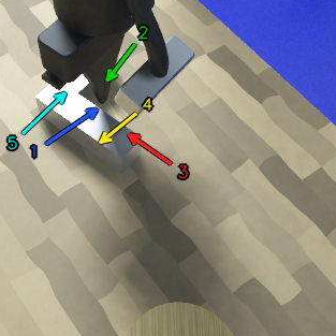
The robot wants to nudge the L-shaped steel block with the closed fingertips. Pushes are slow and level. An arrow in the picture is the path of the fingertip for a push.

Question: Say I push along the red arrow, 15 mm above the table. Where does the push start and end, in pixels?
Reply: From (170, 163) to (129, 135)

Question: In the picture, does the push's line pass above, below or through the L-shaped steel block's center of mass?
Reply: Through it

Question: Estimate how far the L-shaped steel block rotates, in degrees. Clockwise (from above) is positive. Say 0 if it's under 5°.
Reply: 0
